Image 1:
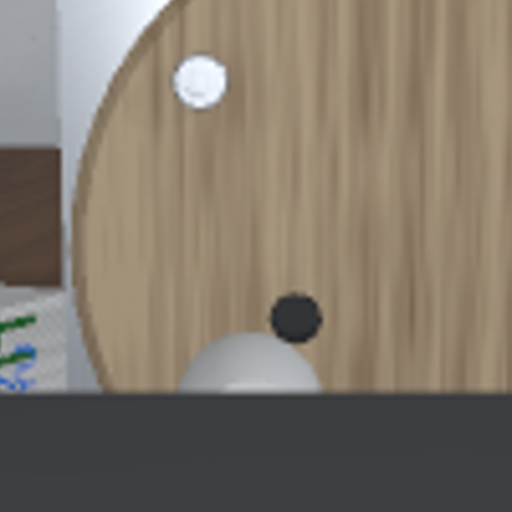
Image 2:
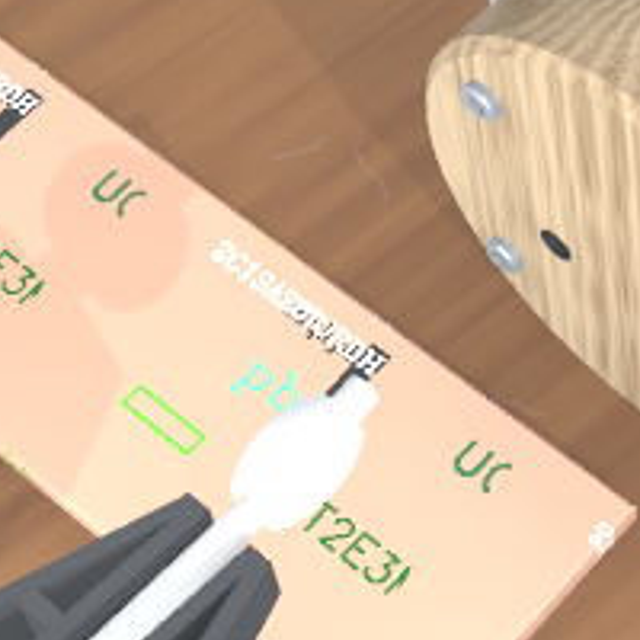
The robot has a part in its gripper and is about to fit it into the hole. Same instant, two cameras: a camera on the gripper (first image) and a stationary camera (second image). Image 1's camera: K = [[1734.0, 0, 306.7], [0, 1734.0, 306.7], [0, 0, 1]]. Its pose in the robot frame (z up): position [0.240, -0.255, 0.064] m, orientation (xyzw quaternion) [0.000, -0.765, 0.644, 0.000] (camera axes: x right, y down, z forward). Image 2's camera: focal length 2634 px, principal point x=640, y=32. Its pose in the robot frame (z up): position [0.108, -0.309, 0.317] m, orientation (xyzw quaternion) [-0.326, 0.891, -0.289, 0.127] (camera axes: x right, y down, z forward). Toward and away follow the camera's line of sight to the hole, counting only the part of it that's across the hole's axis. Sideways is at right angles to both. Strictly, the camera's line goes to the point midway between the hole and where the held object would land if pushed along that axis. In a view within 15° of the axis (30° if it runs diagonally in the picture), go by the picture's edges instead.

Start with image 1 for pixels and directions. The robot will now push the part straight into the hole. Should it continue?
No. Tilt the part's rear end 3 degrees to the left, pivoting on its leading end. Move the part 4 mm to the right and 1 mm toward the bottom of the picture. Then push it straight in.
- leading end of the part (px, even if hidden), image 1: x=246, y=376
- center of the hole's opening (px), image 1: x=295, y=318
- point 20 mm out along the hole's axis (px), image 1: x=294, y=357
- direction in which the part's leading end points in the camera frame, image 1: [-0.06, -0.17, 0.98]
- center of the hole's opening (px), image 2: x=555, y=245
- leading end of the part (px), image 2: x=365, y=388
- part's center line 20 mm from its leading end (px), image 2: x=255, y=507
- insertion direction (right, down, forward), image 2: [0.65, -0.62, 0.43]
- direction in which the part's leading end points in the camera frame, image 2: [0.61, -0.65, 0.46]
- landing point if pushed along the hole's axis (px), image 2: x=532, y=226
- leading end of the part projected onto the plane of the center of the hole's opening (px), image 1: x=256, y=313
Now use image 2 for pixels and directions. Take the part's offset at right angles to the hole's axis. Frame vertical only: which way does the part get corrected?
Toward the bottom
